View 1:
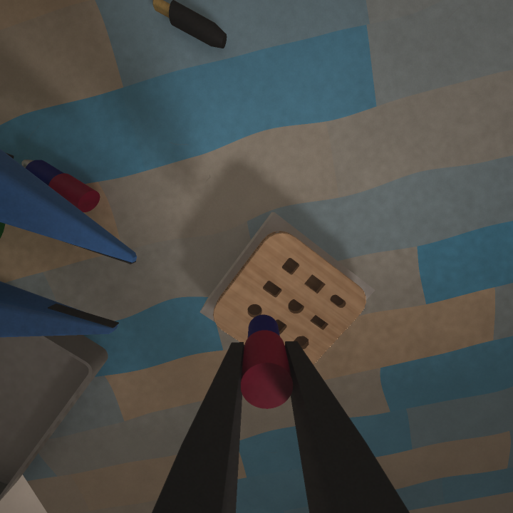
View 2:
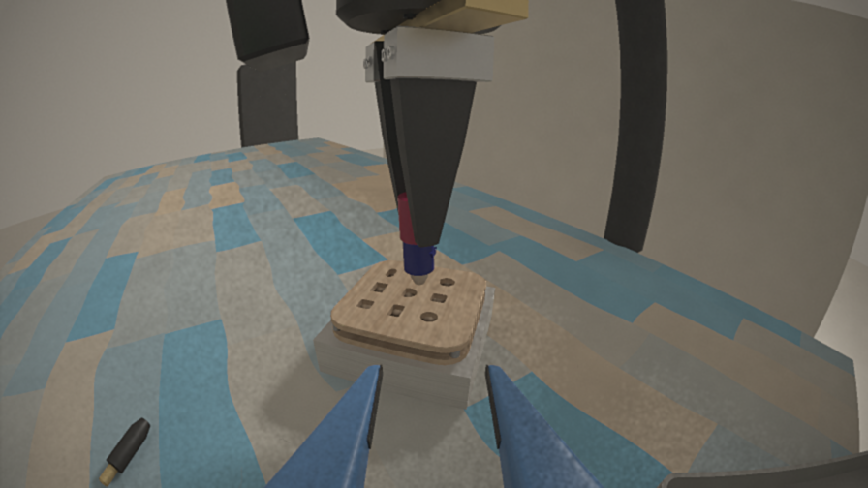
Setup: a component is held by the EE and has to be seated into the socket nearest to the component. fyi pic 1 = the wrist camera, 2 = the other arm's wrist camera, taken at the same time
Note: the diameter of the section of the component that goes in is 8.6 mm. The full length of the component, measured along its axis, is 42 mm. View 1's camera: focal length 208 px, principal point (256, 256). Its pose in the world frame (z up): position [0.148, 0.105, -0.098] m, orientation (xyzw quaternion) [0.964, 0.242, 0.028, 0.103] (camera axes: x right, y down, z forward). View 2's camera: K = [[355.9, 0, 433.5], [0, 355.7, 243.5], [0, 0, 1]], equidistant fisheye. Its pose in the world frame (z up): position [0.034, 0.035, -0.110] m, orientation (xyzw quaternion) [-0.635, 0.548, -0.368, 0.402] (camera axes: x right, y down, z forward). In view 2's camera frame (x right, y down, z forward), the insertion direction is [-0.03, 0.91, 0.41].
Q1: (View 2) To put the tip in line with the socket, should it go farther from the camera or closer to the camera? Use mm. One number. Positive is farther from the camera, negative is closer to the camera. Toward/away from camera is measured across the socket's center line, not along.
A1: -3

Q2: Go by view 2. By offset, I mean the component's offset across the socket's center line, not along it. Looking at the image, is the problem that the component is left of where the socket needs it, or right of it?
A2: It's left of it.

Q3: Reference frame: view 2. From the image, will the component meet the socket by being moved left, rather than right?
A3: No
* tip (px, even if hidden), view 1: (262, 320)
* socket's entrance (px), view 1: (254, 310)
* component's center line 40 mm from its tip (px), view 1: (266, 380)
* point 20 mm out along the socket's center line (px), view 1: (254, 329)
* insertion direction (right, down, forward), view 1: [-0.01, -0.21, 0.98]
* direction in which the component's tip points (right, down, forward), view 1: [0.00, -0.17, 0.98]
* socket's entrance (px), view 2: (429, 316)
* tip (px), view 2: (419, 282)
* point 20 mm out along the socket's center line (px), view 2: (429, 281)
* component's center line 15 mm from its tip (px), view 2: (418, 253)
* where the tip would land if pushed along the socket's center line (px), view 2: (419, 313)
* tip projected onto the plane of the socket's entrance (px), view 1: (261, 305)

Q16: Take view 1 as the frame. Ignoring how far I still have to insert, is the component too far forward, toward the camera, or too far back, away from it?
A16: It's too far forward.

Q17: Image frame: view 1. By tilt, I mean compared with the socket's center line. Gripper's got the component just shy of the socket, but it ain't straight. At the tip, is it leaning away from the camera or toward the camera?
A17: Away

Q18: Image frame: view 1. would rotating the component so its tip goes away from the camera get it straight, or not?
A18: no
